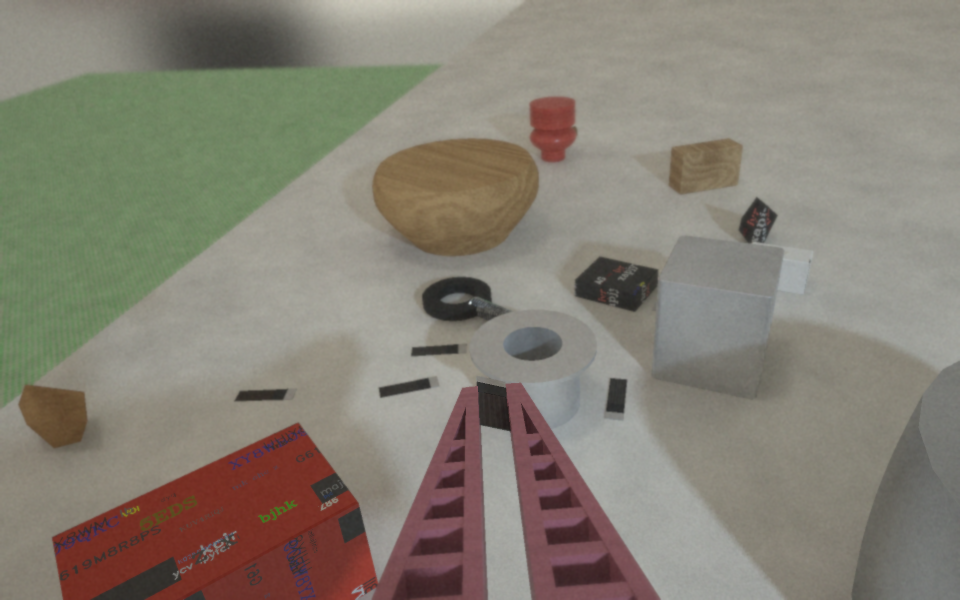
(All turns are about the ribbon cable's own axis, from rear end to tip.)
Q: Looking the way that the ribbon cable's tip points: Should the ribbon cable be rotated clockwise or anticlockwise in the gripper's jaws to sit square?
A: Anticlockwise
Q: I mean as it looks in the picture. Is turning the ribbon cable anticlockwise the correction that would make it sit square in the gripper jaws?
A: Yes
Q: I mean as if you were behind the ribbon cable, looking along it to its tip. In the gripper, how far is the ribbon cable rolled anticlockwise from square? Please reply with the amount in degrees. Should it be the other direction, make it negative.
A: -18
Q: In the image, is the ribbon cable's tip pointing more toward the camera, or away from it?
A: Away
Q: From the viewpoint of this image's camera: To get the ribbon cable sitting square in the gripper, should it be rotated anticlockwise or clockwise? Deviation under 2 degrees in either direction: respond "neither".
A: Anticlockwise
